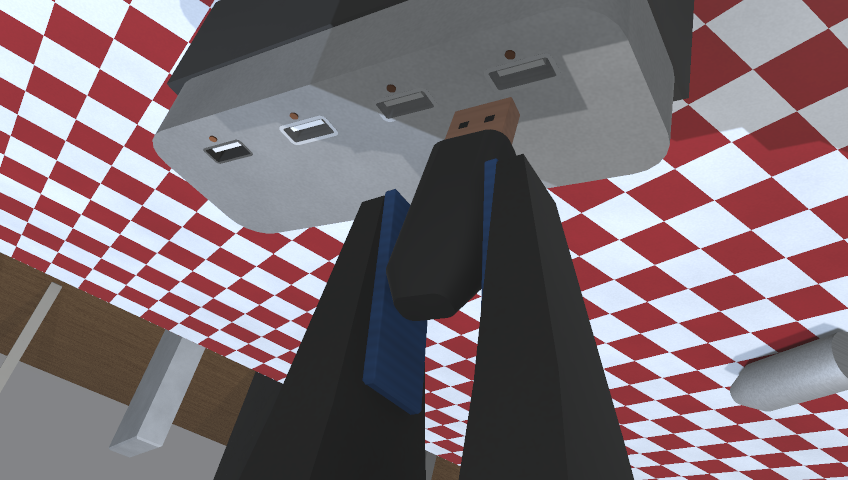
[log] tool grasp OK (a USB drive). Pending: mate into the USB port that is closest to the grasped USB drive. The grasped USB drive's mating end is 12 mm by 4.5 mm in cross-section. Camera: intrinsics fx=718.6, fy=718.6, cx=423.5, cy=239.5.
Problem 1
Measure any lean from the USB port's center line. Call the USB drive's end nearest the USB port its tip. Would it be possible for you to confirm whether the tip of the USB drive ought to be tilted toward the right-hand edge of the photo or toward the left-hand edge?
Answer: It ought to be tilted toward the left-hand edge.

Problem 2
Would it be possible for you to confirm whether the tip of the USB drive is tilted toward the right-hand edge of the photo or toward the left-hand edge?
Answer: It is tilted toward the right-hand edge.

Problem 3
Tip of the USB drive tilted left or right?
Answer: Right

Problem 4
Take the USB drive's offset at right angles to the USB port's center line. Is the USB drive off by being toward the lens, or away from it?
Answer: Away from the lens, 3.8 mm.

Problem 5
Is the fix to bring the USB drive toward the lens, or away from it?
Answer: Toward the lens, 3.8 mm.

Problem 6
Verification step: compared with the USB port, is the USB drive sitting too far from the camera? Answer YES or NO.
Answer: YES

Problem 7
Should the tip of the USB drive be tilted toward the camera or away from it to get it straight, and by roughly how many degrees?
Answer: Toward the camera, 9°

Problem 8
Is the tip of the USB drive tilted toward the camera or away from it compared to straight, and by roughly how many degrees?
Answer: Away from the camera, 9°

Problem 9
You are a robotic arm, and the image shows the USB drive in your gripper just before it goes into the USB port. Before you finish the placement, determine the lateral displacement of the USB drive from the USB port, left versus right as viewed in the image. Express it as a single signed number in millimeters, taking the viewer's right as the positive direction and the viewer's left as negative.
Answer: -4.6 mm

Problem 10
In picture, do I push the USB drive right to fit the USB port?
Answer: Yes
